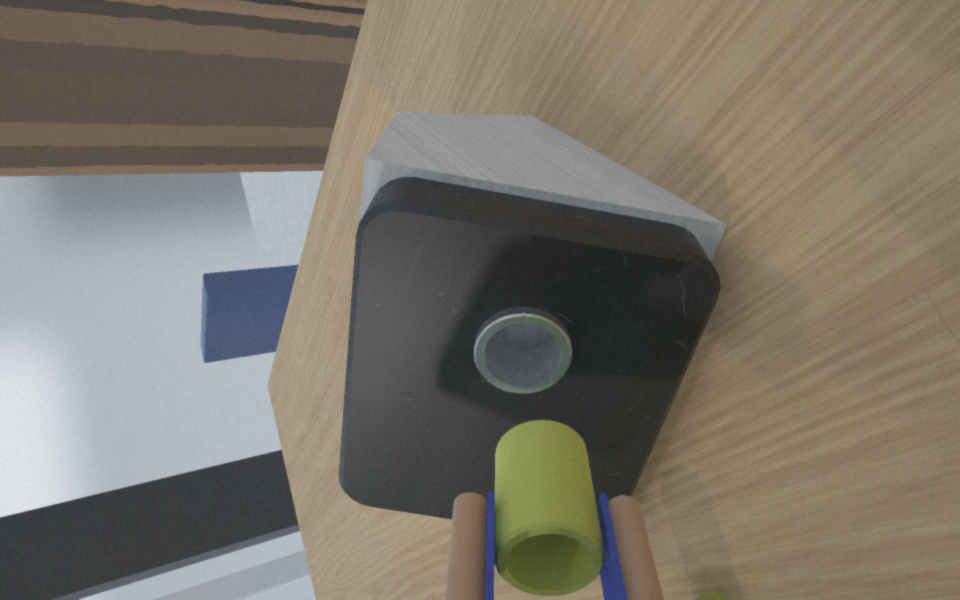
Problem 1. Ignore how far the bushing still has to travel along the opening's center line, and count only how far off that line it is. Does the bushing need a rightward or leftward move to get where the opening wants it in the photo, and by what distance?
Leftward, 3.1 mm

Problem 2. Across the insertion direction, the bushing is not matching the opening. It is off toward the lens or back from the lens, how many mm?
Back from the lens, 4.0 mm.

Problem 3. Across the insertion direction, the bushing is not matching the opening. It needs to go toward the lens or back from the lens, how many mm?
Toward the lens, 4.0 mm.

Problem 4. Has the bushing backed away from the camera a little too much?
Yes
